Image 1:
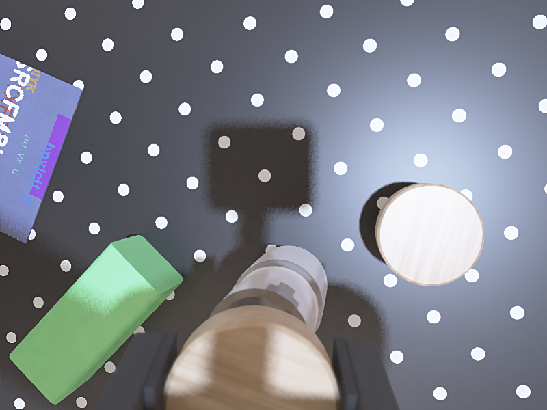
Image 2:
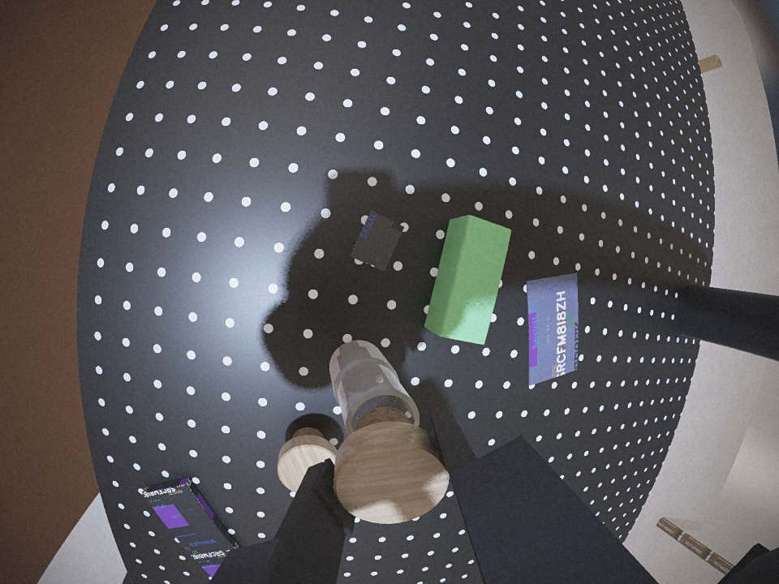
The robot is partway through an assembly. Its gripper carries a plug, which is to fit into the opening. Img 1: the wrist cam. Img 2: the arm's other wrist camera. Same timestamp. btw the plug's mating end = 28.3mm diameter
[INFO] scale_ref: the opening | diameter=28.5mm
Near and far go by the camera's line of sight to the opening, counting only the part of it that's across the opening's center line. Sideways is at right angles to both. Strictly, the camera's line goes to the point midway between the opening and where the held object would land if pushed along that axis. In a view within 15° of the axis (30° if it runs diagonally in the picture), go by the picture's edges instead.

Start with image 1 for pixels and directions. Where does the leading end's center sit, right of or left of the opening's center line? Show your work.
Leading end at (257, 346), opening at (256, 341)
Gap along the axis ≈ 4.7 mm
Pushed straight in, it lands at (259, 341)
Its miss has a component of 2.8 px right
Scale that way ≈ 3.23 px/mm
Offset = 2.8 / 3.23 = 0.9 mm
So: Right
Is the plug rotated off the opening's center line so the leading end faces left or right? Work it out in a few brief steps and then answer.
Leading end at (257, 346)
30 mm back along its center line: (252, 392)
If it were straight, that would be at (233, 390)
The difference has a component of 17.9 px right
At about 4.23 px/mm, that's 17.9 / 4.23 = 4.2 mm
Its back end leans asin(4.2 / 30) = 8° that way, so its leading end points left
So: Left
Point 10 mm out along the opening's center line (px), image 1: (250, 353)
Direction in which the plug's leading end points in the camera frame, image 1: [0.00, -0.07, 1.00]
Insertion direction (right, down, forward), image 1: [0.15, -0.05, 0.99]
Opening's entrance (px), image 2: (383, 423)
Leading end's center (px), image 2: (383, 430)
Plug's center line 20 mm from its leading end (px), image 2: (387, 457)
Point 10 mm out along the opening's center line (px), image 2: (388, 434)
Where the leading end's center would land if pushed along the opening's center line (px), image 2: (381, 425)
